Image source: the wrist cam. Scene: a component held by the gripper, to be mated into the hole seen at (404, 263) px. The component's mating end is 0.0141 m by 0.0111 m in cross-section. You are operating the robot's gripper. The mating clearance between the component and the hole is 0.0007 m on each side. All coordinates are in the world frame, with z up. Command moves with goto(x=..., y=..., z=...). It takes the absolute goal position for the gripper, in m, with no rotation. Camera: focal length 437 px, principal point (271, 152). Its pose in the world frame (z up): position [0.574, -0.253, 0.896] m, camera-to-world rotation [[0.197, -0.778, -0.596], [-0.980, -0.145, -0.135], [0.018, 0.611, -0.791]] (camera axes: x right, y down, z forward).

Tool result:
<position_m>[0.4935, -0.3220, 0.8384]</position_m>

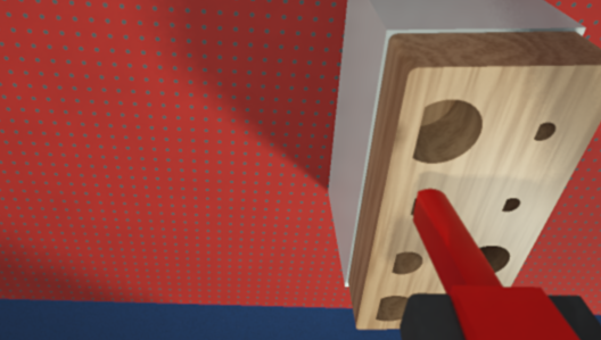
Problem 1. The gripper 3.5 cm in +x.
goto(x=0.5285, y=-0.3220, z=0.8384)
